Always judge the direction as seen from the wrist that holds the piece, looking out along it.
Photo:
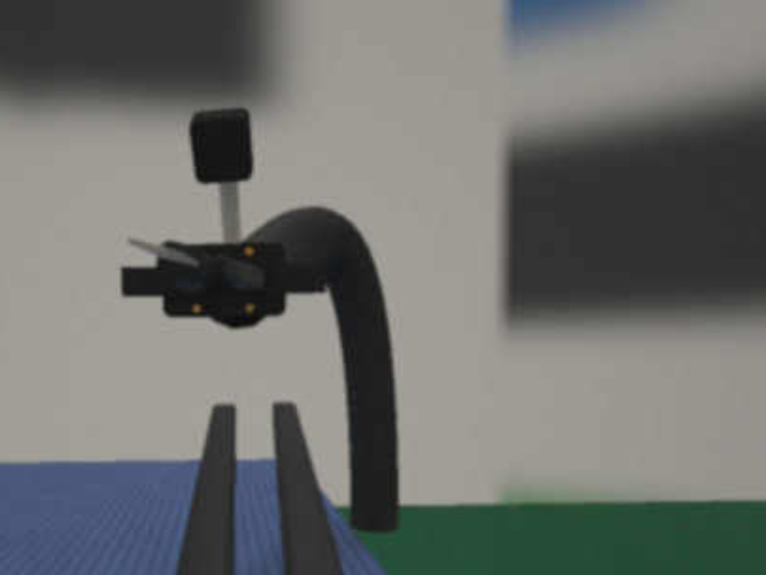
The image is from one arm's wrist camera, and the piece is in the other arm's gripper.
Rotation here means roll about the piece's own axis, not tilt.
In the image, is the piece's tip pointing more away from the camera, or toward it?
toward
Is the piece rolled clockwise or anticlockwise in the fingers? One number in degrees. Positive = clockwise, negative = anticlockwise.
-15
